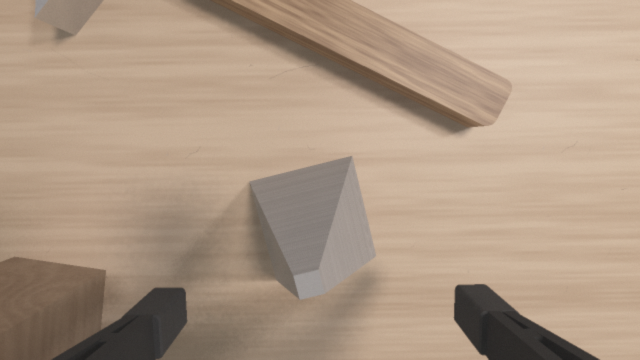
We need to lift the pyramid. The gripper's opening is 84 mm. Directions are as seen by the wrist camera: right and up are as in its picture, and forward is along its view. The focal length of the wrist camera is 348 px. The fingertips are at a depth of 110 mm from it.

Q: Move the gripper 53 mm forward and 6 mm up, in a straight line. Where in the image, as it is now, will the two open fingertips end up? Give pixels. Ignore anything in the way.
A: (229, 252) and (409, 250)

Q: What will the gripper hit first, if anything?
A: Nothing

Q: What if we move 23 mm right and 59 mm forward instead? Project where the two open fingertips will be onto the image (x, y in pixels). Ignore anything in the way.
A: (280, 261) and (453, 259)
